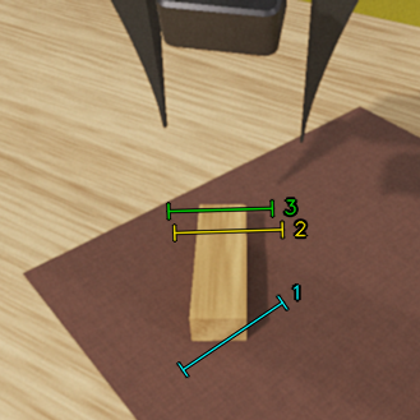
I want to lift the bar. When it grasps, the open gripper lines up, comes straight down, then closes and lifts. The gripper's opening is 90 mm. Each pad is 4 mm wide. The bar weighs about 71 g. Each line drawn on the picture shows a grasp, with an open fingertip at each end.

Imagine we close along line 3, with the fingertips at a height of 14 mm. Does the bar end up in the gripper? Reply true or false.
false
